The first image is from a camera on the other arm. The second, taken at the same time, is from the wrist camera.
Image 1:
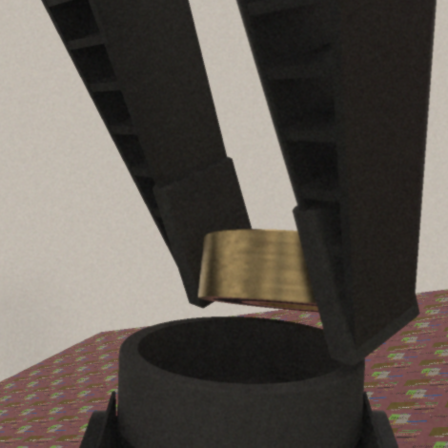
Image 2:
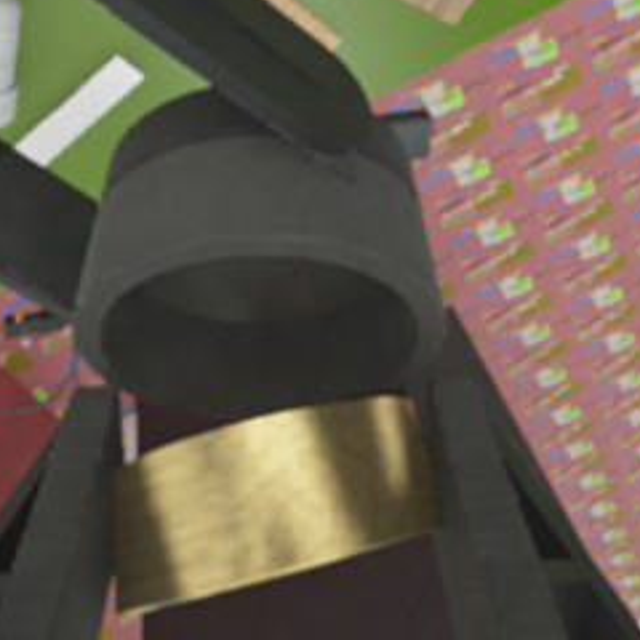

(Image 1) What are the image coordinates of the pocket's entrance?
x=242, y=347

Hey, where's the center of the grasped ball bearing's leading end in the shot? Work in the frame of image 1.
x=294, y=306

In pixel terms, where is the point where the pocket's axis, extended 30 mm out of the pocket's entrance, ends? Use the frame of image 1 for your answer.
x=248, y=193

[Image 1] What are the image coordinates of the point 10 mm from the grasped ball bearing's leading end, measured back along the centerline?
x=297, y=258

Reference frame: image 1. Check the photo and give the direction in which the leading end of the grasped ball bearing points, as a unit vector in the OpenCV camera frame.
[-0.09, 0.97, -0.22]

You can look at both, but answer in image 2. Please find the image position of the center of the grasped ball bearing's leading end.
x=266, y=443

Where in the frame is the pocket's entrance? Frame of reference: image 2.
x=260, y=344

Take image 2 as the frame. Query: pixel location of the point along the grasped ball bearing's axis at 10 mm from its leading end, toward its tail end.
x=281, y=539

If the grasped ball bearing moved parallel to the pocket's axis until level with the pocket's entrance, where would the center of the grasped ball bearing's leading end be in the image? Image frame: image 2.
x=265, y=391

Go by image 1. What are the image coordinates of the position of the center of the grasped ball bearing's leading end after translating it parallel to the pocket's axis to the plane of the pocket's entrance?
x=292, y=336

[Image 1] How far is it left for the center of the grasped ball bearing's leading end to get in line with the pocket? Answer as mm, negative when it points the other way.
10.1

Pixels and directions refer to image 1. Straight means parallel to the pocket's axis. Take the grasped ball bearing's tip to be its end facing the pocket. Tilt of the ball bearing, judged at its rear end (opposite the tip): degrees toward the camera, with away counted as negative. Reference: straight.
-16°

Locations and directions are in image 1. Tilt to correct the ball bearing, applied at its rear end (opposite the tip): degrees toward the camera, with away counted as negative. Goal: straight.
16°

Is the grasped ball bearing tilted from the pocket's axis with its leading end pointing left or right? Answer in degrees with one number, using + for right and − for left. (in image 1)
-2

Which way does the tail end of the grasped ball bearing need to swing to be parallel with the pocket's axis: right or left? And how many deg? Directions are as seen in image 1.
2° left

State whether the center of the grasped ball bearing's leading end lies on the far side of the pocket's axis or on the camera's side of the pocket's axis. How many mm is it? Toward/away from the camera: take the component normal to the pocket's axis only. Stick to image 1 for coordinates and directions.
9.2 mm to the far side

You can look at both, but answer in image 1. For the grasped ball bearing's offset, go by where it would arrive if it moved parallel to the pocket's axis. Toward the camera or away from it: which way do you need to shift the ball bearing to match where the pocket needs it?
Toward
